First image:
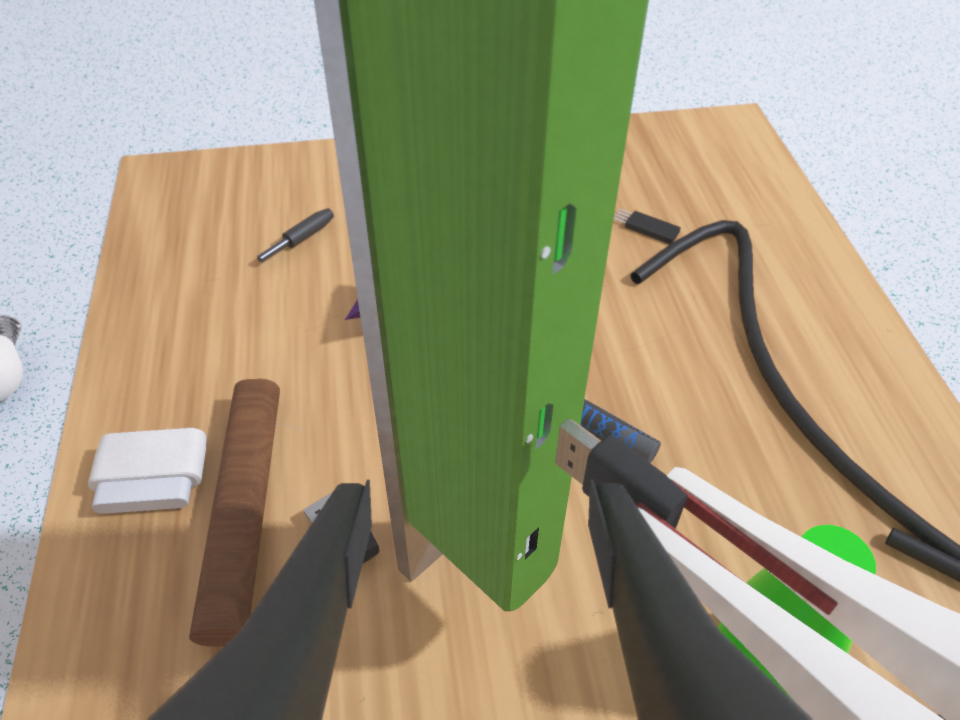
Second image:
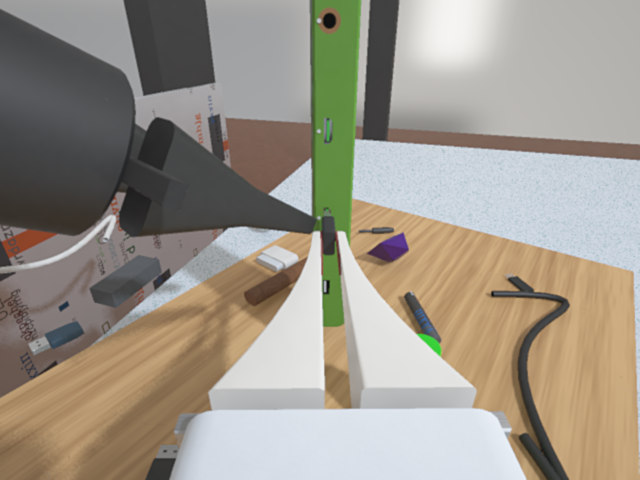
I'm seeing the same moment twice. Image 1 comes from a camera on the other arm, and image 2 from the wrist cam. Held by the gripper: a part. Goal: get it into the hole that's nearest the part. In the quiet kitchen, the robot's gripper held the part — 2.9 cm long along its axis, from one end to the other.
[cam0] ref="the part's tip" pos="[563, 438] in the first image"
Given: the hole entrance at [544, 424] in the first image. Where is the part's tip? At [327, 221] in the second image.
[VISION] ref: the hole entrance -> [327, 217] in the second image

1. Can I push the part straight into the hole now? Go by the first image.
Yes. It's lined up and straight, so slide it straight in.
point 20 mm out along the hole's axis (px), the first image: [615, 478]
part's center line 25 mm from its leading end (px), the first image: [656, 509]
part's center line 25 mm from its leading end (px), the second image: [328, 240]
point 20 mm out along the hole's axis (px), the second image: [328, 232]
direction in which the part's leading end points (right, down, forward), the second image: [-0.01, -0.48, 0.88]
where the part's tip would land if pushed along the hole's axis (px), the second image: [327, 217]
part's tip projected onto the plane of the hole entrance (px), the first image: [544, 424]
